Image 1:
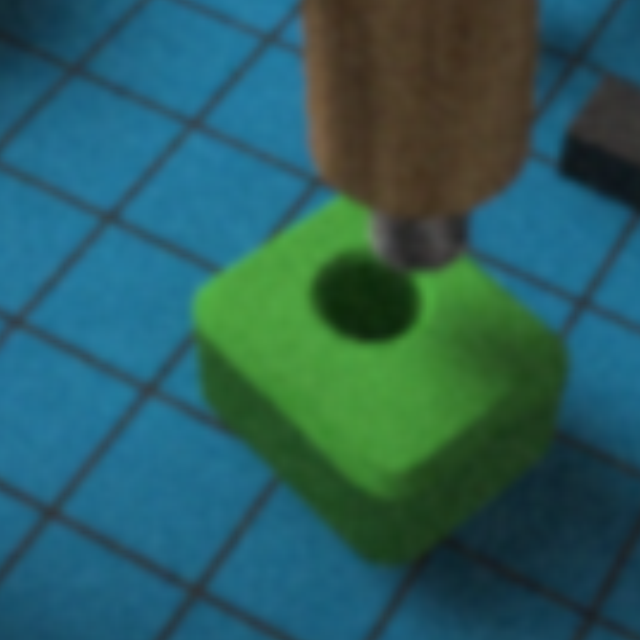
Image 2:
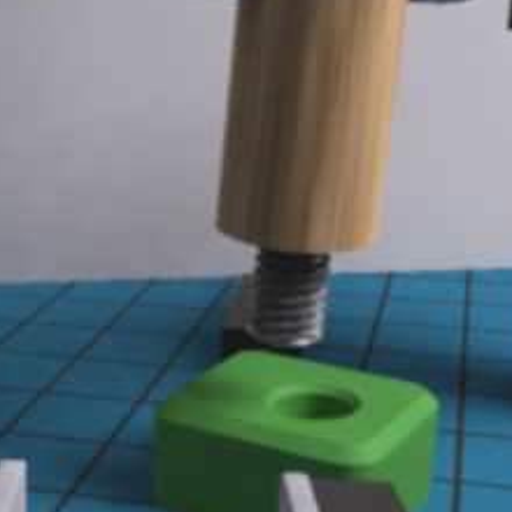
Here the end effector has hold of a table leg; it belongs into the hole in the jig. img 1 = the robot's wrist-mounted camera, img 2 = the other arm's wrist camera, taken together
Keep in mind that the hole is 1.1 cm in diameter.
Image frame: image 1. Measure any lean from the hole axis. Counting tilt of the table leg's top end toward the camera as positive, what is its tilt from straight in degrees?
-2°
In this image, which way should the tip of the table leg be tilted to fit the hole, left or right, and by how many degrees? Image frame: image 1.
Left, 3 degrees
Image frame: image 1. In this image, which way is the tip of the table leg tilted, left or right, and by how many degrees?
Right, 3 degrees
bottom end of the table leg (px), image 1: [420, 239]
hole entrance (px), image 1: [372, 295]
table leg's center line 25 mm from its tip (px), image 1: [420, 43]
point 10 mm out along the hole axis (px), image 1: [375, 233]
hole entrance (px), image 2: [312, 401]
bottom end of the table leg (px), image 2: [284, 334]
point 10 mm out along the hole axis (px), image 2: [316, 331]
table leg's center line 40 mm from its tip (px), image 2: [320, 12]
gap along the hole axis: 9.8 mm
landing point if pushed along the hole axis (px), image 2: [281, 403]
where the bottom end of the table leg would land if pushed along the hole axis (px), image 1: [414, 300]
